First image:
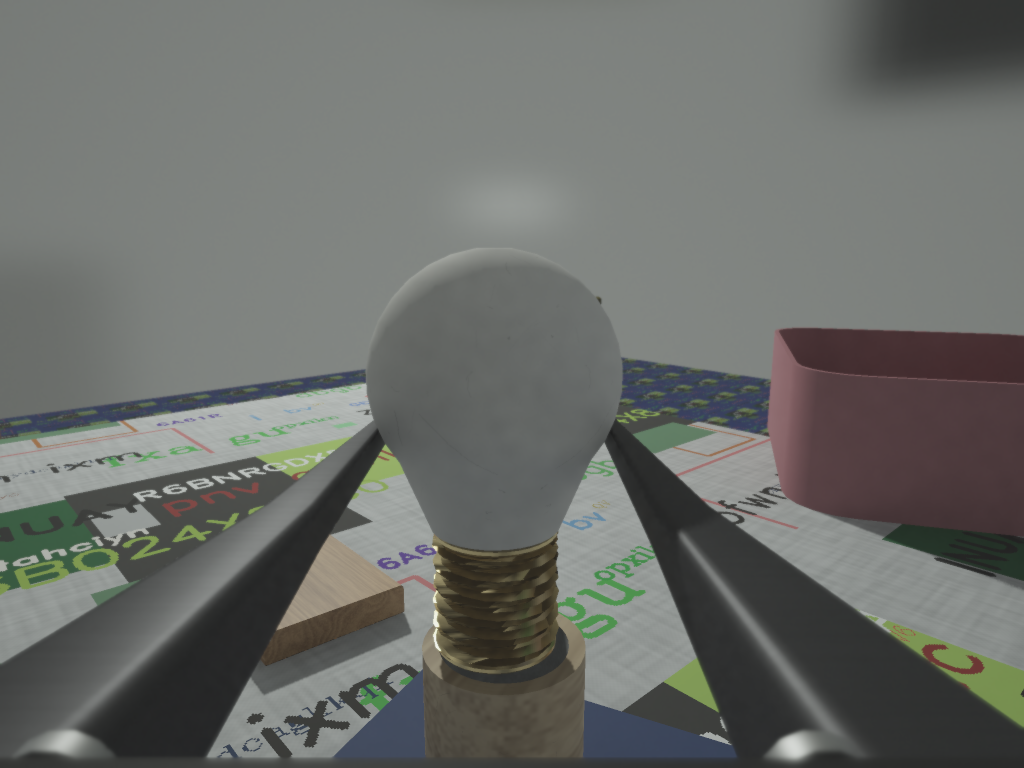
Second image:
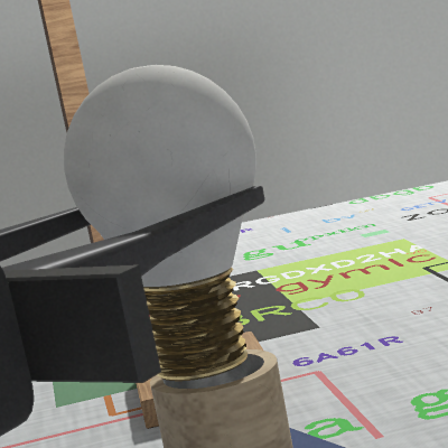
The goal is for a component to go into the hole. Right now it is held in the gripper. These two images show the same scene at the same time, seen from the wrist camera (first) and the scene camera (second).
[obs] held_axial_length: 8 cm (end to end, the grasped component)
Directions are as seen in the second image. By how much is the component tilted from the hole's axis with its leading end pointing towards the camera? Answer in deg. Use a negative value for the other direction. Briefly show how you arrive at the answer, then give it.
If it were straight, the component would be seen about 73° from end-on
It's seen about 73° from end-on
Its rear end leans 73 - 73 = 0°
Final answer: 0

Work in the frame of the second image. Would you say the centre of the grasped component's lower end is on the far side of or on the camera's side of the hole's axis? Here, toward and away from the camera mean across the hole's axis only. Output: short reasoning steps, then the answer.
The second image: leading end at x=202, y=365, hole at x=213, y=370
The first image: leading end at x=496, y=639, hole at x=503, y=642
Let g be the gap along the axis, d the offset away from the second image's camera, and s the offset to the right in the second image
s ≈ -2.8 mm
In the second image it looks 1.9 mm out along the axis: 0.96 g + 0.29 d = 1.9
In the first image it looks -1.6 mm across the axis (right is positive): -0.58 d + 0.81 s = -1.6
Solving: g = 2.3 mm, d = -1.2 mm
Final answer: camera's side
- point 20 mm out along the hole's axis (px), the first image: x=503, y=555
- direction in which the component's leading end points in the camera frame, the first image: [0.00, 0.98, 0.20]
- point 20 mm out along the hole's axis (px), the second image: x=200, y=299
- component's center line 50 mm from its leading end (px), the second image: x=165, y=183
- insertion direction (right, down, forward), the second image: [0.15, 0.96, 0.25]
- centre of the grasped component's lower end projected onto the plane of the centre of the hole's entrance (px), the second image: x=203, y=373
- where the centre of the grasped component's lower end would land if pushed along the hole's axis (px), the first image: x=496, y=649

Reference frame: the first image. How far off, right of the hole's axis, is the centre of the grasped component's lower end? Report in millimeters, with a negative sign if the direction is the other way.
-1.6

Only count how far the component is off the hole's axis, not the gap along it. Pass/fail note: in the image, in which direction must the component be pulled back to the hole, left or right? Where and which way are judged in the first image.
Right
